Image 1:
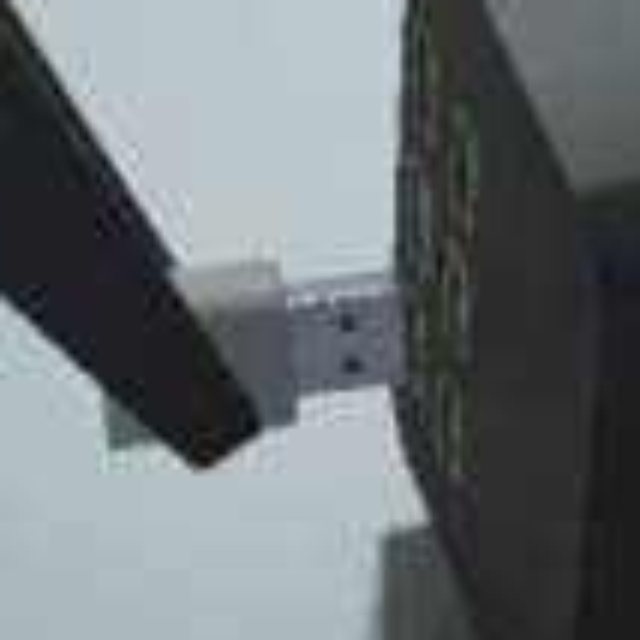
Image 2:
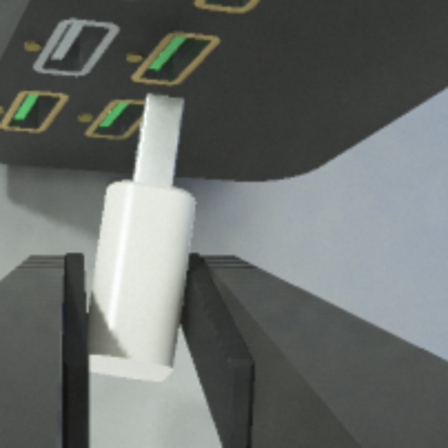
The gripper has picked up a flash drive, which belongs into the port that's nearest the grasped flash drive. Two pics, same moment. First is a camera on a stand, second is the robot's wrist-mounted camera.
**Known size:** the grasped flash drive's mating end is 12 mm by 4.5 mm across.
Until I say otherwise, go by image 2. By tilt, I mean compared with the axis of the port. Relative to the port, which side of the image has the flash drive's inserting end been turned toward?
Right
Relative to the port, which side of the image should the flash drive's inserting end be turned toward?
Left
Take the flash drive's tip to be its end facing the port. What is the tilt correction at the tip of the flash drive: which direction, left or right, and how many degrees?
Left, 10°
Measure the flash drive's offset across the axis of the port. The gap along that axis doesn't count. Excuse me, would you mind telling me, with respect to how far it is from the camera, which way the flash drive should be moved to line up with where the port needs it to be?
Nearer the camera
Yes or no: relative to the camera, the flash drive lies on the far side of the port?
Yes
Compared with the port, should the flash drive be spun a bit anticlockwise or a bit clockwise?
clockwise
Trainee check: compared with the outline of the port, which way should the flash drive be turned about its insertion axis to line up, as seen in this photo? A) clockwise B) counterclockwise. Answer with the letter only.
A
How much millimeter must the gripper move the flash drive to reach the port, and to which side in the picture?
2 mm to the right
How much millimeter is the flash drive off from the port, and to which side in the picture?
2 mm to the left
